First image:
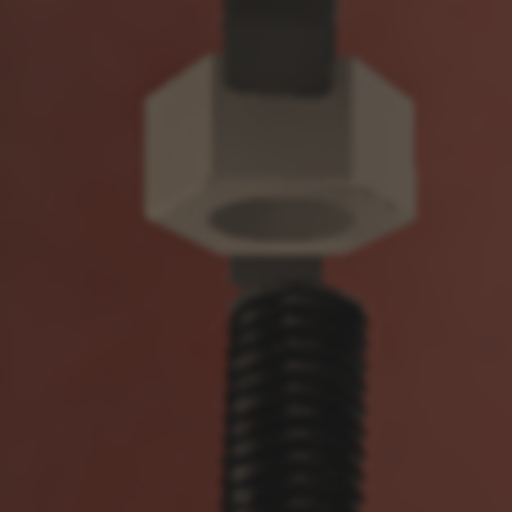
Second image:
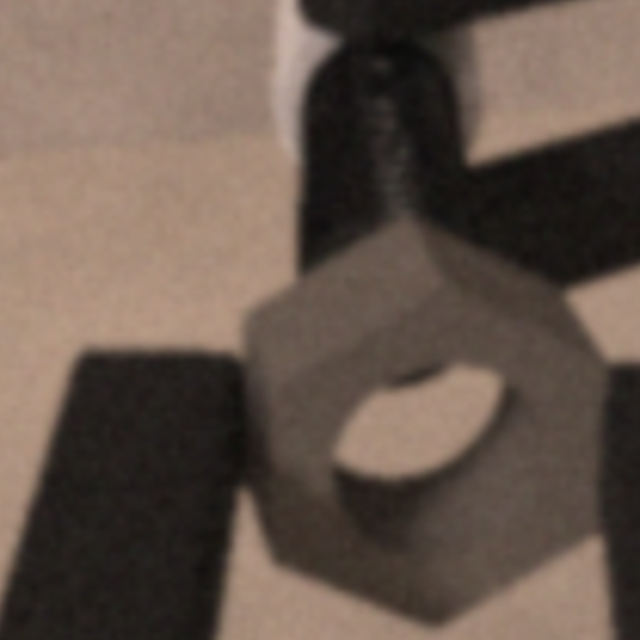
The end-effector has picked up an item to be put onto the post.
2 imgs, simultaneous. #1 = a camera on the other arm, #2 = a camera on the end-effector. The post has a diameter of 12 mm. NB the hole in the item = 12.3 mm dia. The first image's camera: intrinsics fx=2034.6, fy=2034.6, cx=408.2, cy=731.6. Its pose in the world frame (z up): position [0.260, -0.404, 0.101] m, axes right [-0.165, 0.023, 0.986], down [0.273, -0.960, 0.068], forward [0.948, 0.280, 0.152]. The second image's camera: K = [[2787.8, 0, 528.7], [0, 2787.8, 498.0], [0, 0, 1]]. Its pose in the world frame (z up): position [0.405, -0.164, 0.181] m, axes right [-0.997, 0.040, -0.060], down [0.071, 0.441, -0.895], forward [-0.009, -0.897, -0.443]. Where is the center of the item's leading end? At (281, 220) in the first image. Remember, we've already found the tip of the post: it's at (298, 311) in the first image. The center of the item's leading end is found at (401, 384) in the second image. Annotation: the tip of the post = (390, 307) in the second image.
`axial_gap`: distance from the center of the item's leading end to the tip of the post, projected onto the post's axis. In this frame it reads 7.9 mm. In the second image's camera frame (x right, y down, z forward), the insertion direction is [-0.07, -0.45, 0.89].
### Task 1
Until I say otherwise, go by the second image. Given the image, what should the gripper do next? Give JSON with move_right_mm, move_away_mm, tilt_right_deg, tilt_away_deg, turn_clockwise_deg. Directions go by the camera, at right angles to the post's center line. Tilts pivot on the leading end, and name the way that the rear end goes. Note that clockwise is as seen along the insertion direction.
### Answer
{"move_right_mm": -0.4, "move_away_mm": -1.7, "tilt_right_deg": -11, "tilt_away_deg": -3, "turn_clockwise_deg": 0}
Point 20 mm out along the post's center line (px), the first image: (306, 95)
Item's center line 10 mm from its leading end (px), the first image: (280, 102)
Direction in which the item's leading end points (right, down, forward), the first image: [0.01, 1.00, -0.06]
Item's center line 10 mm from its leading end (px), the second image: (439, 463)
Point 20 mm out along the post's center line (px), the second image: (398, 446)
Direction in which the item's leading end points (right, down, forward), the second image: [-0.25, -0.48, 0.84]
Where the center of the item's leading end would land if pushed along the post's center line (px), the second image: (398, 332)
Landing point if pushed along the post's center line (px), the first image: (278, 307)
